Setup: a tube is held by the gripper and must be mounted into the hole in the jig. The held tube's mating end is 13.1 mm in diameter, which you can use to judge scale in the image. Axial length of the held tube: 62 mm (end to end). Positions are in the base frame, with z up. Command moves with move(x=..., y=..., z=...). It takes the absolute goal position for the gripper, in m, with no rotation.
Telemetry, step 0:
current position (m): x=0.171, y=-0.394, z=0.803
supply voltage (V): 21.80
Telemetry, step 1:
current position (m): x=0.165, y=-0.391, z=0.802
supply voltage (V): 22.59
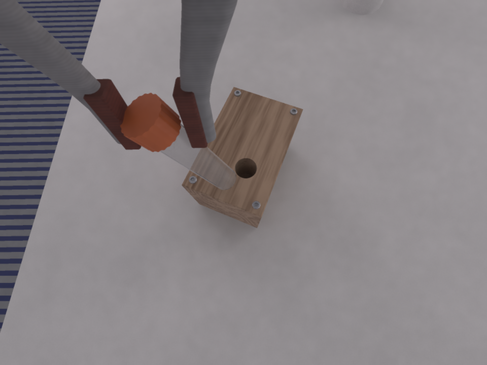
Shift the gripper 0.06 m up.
move(x=0.165, y=-0.391, z=0.862)
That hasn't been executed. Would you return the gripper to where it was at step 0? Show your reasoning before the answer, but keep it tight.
Now at x=0.165, y=-0.391, z=0.802
Move by x=0.006, y=-0.003, z=0.001
x: 0.165 + 0.006 = 0.171
y: -0.391 - 0.003 = -0.394
z: 0.802 + 0.001 = 0.803
Final answer: move(x=0.171, y=-0.394, z=0.803)
